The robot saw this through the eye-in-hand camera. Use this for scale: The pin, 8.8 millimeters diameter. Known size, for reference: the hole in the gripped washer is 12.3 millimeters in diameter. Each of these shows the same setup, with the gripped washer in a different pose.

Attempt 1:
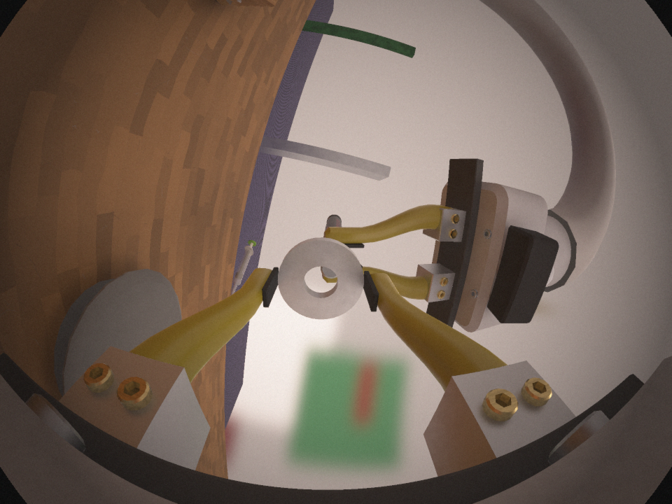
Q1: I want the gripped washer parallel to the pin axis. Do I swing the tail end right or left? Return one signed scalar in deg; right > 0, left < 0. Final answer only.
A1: -3

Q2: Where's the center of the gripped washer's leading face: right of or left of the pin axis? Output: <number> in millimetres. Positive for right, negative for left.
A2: -3.6
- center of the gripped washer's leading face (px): [320, 277]
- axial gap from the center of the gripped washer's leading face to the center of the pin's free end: 9.4 mm

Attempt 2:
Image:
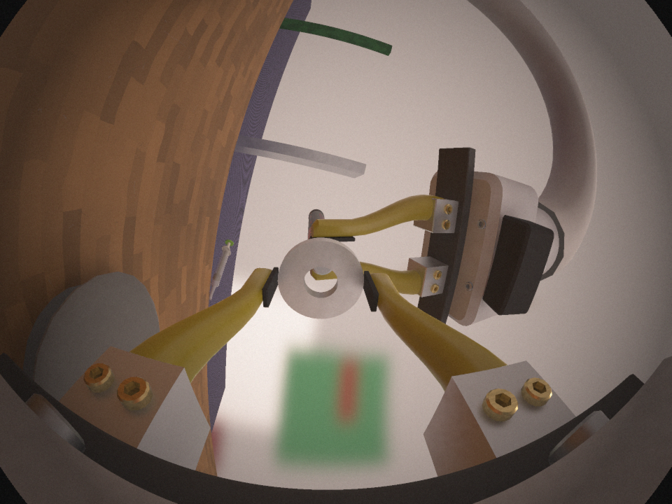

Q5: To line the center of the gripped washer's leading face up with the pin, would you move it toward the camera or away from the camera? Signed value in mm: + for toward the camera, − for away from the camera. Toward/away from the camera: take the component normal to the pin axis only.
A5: +4.6

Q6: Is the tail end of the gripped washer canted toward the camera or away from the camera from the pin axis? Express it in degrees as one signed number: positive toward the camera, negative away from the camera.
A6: -1

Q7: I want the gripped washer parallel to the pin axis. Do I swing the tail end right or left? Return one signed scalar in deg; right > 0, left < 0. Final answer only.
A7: +2

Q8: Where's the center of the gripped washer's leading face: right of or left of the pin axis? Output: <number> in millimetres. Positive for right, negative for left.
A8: -1.2
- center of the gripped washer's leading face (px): [320, 277]
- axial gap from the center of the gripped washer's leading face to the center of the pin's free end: 0.9 mm

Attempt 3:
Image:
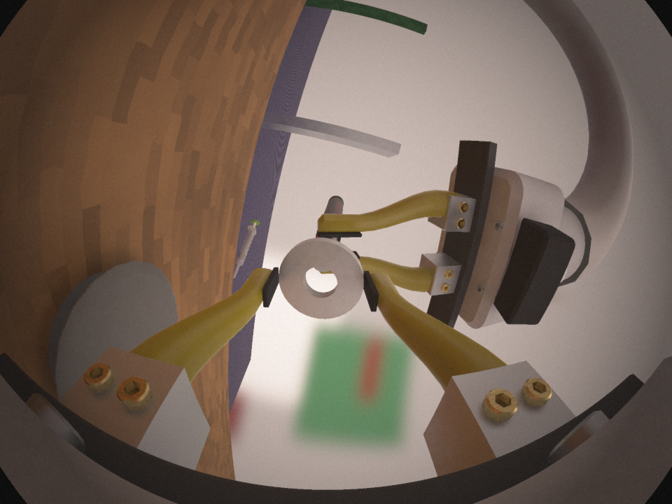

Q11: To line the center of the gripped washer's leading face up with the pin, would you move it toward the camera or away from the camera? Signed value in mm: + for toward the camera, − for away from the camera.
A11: +5.0

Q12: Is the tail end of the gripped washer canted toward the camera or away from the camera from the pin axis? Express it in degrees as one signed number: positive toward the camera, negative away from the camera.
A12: +3

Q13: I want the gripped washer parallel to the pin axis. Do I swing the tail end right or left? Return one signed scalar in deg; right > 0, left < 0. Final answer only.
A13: +4
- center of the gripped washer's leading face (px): [322, 277]
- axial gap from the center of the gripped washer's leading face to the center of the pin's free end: 2.4 mm

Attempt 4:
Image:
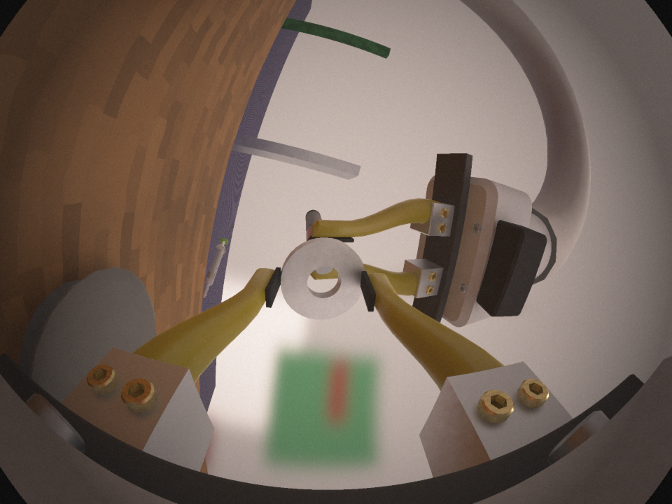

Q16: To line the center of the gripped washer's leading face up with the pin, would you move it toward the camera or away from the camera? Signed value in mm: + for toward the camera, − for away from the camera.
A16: +4.1

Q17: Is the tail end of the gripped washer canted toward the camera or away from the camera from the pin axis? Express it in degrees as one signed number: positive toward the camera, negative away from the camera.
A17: -1

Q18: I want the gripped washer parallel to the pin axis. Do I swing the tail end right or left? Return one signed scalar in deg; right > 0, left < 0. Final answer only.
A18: -6

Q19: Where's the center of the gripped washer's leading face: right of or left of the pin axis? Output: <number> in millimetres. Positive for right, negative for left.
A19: -1.3
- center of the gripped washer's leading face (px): [322, 277]
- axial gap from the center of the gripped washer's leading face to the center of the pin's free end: 2.9 mm

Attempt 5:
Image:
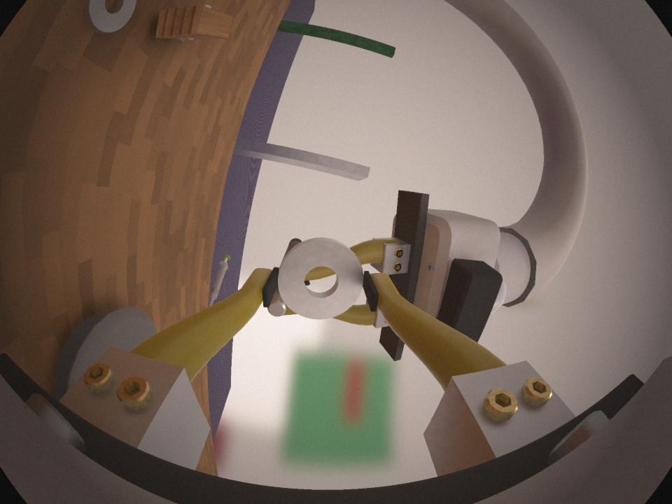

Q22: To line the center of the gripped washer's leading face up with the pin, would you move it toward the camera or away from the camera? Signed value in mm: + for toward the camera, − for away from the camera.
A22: -26.1

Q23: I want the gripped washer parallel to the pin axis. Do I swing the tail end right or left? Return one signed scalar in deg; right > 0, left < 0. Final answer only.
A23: -5

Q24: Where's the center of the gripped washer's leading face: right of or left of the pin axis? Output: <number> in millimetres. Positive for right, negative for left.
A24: +15.6
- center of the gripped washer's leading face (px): [320, 277]
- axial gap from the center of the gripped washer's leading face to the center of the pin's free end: 15.0 mm

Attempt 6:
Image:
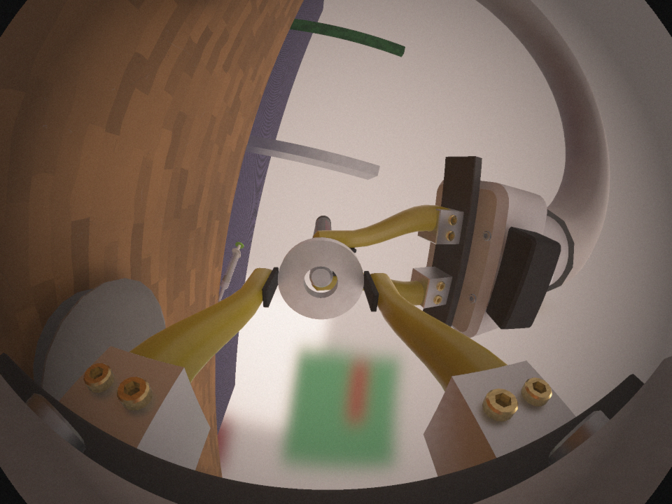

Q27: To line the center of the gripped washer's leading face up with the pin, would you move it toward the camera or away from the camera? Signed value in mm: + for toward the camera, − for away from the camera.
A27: 0.0

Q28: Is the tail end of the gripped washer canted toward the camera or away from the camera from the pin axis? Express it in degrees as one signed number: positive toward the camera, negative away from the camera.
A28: 0

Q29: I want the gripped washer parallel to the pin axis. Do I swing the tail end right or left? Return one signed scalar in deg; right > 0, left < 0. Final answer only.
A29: 0

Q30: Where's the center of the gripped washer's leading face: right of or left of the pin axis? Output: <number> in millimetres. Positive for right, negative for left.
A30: 0.0
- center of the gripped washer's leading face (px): [320, 277]
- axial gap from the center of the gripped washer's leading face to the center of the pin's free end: 0.1 mm

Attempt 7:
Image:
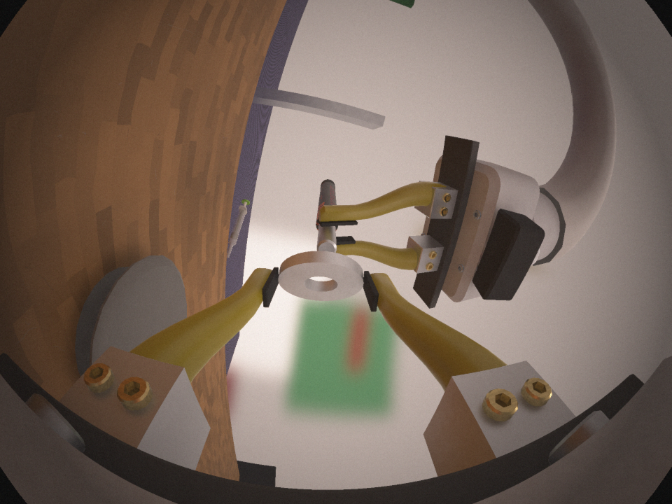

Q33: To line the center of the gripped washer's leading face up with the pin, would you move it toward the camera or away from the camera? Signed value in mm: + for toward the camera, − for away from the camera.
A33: 0.0

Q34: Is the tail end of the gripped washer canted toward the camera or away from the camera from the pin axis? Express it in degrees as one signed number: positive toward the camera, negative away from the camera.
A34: -27

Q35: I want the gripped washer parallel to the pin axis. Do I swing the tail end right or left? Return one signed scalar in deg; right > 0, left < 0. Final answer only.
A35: +1

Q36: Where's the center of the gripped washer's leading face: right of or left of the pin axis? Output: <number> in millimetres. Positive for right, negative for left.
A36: -1.9
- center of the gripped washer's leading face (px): [321, 273]
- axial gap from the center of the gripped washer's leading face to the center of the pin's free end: 18.8 mm

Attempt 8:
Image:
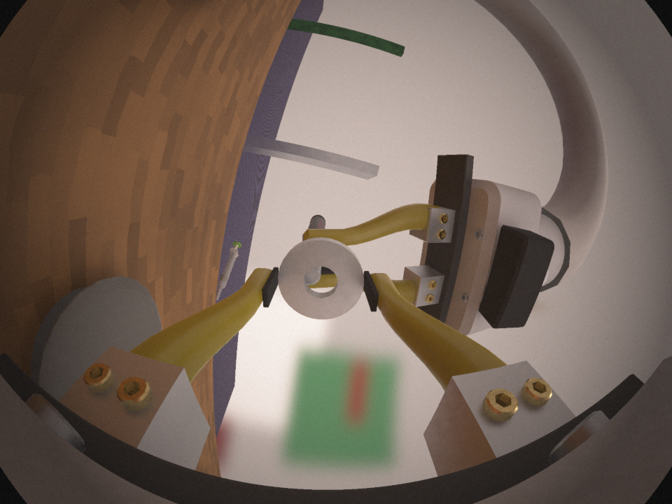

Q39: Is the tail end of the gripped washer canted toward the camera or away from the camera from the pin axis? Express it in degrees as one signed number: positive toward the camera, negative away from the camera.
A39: 0

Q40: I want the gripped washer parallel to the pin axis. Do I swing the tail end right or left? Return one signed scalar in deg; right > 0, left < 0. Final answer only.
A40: +3

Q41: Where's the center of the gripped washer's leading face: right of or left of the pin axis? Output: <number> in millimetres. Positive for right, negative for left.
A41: +4.6
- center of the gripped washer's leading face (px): [321, 277]
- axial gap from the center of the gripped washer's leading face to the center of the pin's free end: 1.4 mm
